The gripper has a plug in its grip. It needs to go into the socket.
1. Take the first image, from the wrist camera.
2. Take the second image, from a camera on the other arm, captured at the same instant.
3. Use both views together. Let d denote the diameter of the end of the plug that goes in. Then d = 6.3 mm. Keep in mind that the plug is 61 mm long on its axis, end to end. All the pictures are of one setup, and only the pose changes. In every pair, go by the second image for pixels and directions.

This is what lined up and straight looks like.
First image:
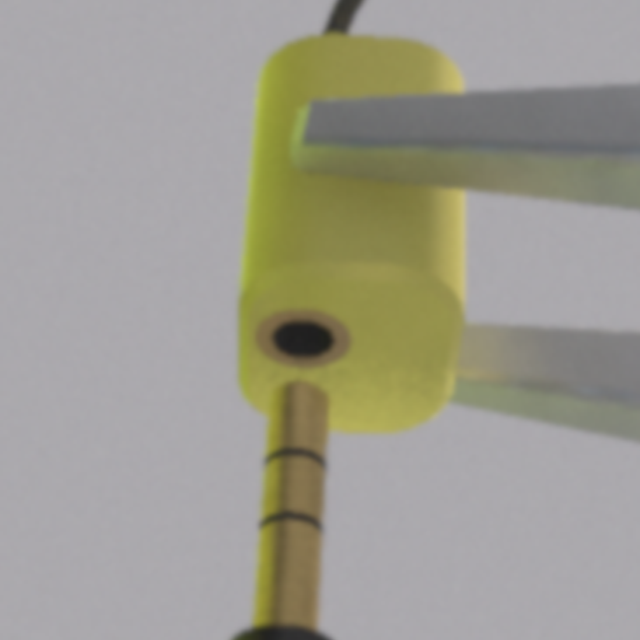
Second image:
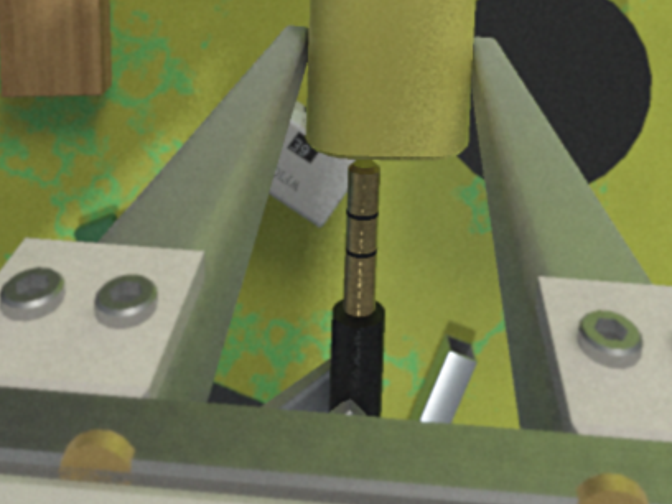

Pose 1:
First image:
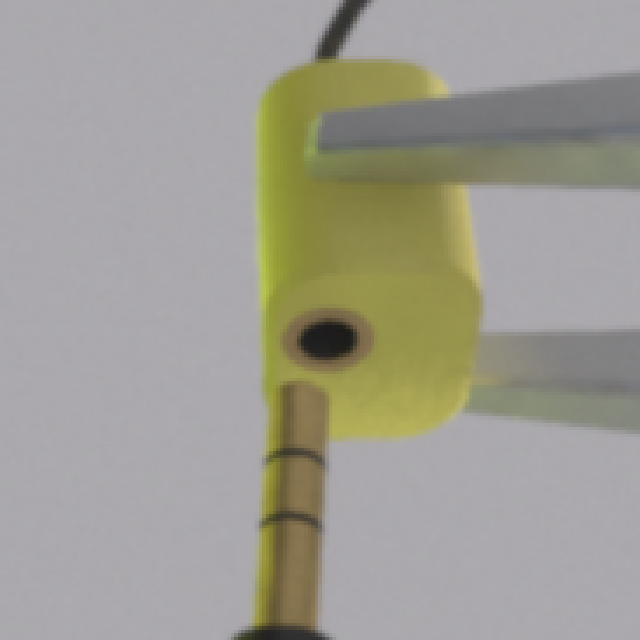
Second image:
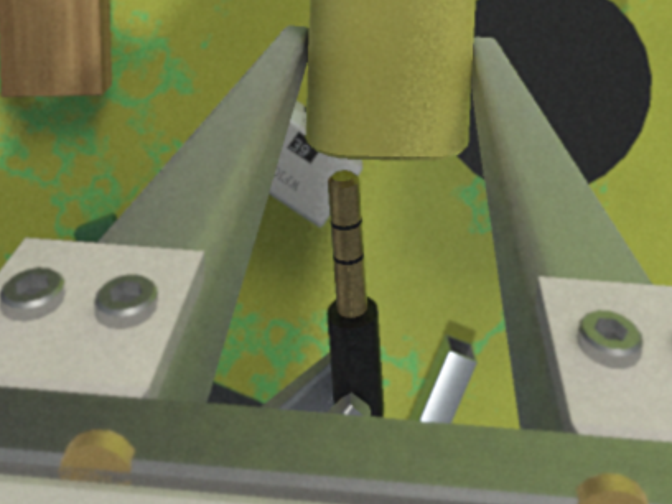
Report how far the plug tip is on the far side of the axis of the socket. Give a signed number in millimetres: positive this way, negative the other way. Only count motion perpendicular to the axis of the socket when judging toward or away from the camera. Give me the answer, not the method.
3
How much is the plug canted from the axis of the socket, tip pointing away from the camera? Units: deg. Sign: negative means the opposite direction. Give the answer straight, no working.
-5
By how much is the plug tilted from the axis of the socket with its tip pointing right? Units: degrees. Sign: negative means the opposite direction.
-5
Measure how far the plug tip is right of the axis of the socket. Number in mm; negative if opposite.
-4

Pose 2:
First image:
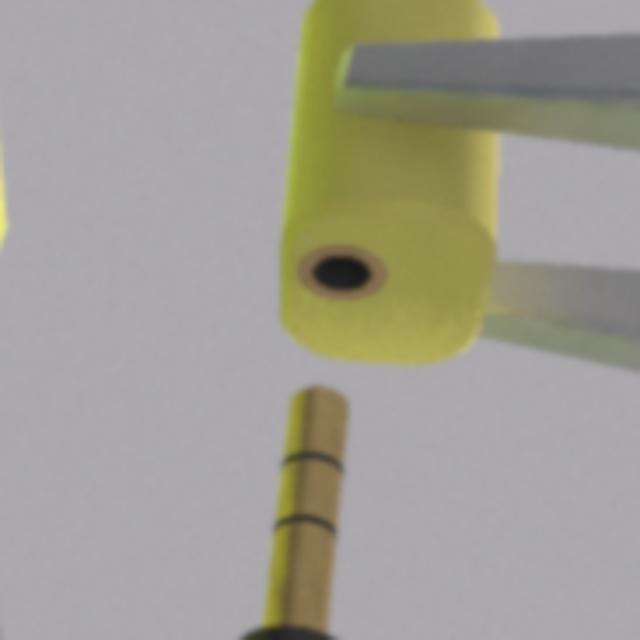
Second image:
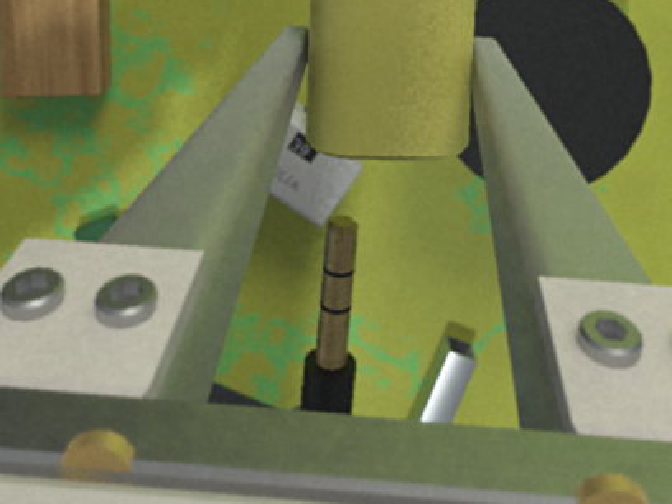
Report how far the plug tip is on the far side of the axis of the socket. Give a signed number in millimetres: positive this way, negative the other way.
1
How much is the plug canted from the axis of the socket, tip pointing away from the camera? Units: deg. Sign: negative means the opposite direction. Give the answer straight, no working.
-1
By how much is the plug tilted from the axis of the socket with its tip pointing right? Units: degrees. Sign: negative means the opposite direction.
3
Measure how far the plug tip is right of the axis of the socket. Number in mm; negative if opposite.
-4

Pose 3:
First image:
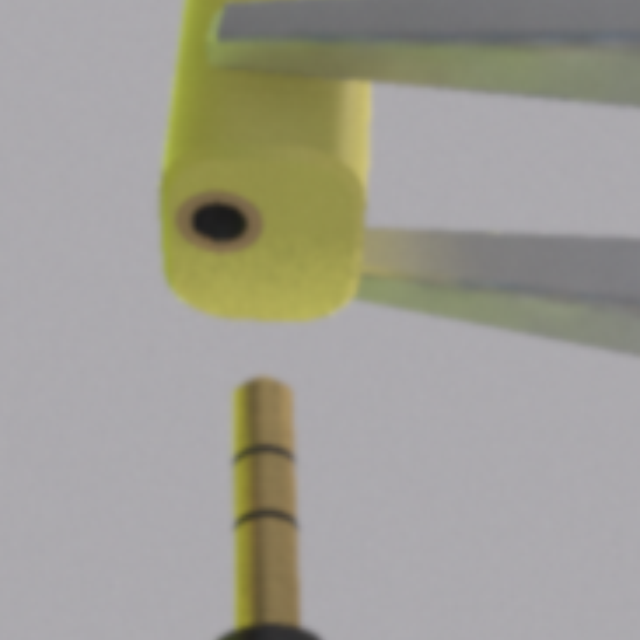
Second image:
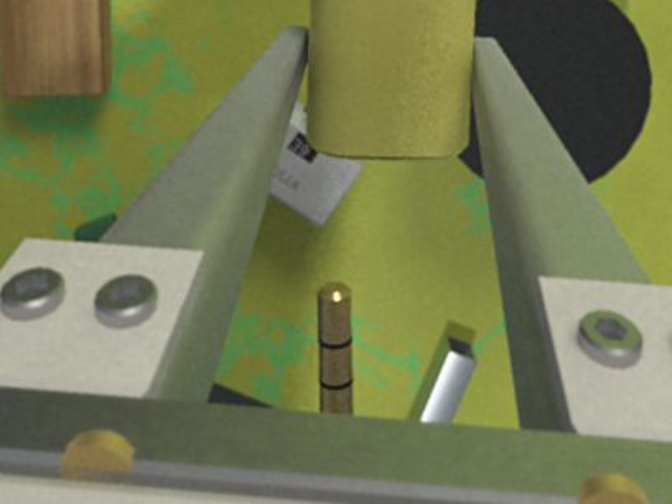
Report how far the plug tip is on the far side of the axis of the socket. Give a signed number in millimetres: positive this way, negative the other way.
-7
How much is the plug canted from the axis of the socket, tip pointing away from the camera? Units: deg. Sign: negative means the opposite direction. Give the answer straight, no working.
4
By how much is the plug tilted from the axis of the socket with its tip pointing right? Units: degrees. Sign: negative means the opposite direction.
-3
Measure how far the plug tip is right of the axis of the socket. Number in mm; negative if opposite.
-5

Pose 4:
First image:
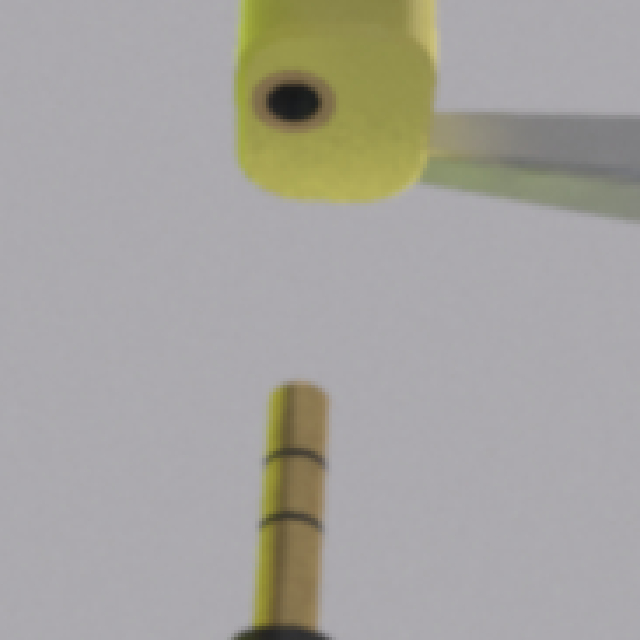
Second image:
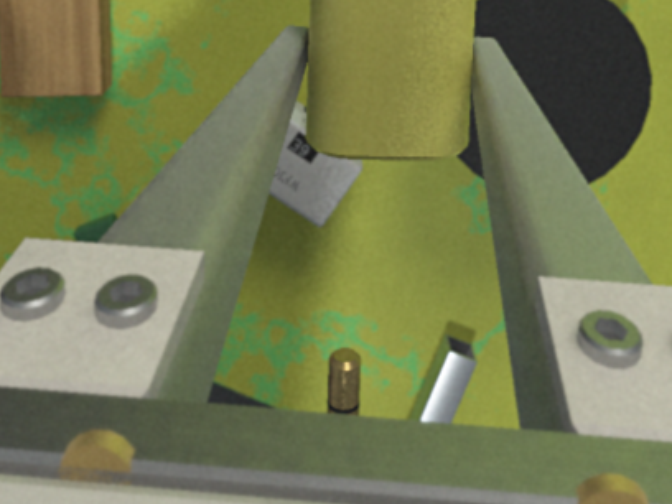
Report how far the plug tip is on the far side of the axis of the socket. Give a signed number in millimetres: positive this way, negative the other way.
-2
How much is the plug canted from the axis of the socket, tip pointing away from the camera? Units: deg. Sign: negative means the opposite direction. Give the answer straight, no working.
-1
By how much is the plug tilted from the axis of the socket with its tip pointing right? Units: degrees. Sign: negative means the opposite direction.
0
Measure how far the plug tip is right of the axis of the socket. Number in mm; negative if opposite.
-2

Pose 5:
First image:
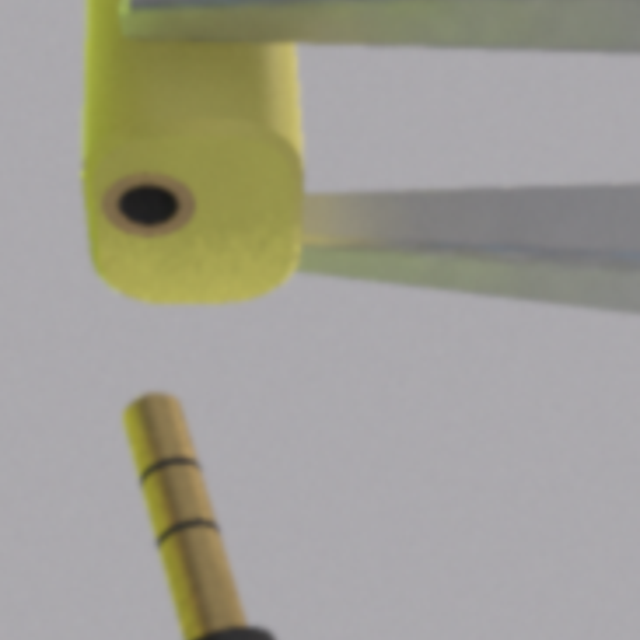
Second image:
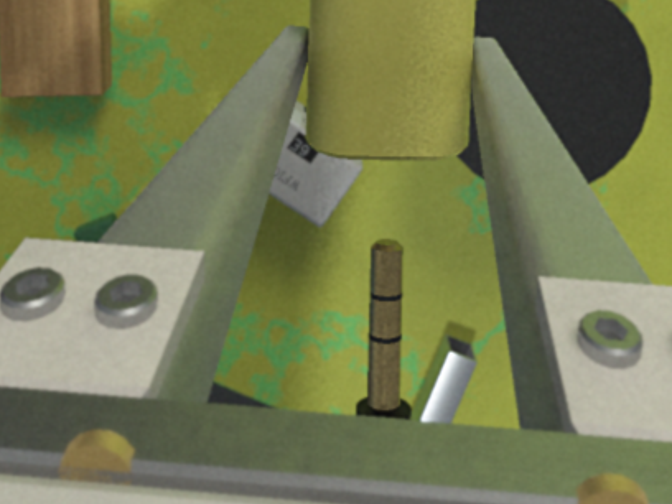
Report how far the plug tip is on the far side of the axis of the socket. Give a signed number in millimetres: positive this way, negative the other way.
1
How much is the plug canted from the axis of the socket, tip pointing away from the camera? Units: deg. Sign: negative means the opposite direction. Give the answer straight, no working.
13
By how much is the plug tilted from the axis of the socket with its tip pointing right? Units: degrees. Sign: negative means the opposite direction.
-1
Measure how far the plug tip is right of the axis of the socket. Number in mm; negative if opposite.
5
